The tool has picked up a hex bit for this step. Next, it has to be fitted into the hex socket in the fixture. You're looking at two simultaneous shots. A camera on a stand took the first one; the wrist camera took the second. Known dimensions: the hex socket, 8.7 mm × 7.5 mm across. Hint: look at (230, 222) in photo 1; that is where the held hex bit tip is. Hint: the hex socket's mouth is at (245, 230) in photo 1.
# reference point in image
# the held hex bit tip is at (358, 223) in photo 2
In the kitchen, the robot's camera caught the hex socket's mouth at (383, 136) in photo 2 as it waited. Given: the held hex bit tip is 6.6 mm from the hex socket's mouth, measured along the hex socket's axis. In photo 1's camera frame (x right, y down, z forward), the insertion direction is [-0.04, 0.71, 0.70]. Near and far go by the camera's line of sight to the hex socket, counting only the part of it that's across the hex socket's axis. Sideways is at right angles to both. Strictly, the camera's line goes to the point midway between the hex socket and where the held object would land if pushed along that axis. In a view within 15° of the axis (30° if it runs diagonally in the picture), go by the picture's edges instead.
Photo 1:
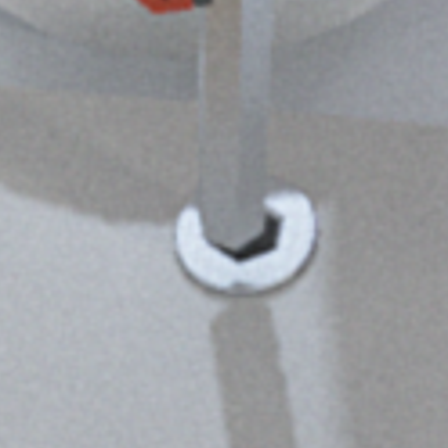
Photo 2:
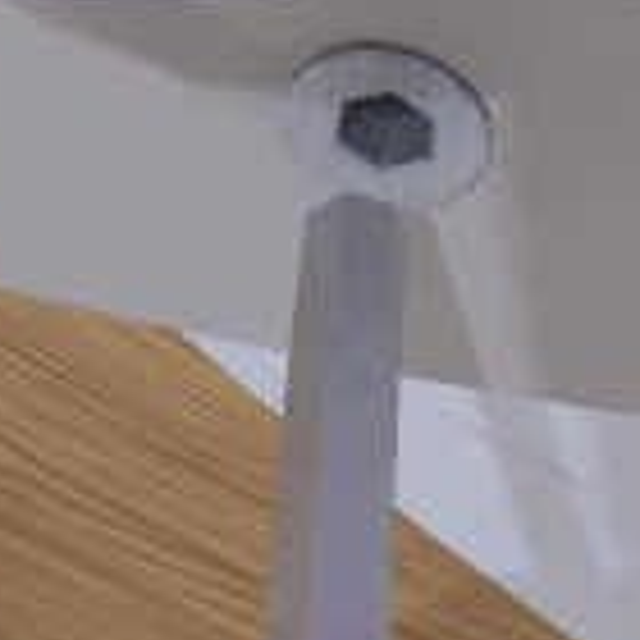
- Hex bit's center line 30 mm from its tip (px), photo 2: (331, 550)
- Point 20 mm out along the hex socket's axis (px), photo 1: (233, 131)
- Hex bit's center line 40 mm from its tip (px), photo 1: (236, 16)
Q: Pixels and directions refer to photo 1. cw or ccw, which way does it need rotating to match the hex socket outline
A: cw
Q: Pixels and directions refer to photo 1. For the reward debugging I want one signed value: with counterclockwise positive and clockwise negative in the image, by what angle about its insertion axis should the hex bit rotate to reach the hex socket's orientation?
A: -18°
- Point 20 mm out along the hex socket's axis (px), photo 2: (342, 327)
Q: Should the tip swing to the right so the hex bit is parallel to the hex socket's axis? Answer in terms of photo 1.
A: Yes
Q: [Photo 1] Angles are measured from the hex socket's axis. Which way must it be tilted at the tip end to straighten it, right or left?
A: right
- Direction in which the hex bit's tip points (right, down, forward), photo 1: [-0.12, 0.70, 0.70]
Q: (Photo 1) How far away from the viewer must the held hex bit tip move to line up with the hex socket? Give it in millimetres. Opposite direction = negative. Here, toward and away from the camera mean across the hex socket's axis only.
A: +3
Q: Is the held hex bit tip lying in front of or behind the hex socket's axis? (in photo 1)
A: In front
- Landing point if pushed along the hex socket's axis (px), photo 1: (234, 253)
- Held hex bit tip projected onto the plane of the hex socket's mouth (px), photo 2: (371, 164)
